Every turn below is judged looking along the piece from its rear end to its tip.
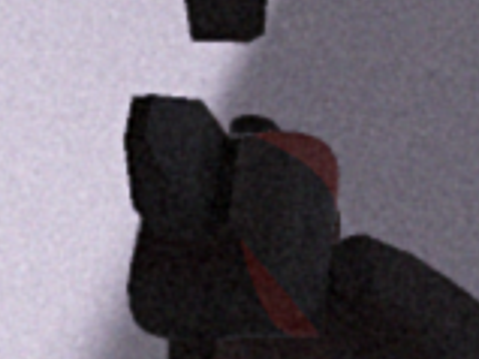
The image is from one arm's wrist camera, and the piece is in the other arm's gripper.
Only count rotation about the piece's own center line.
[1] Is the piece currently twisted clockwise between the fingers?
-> No
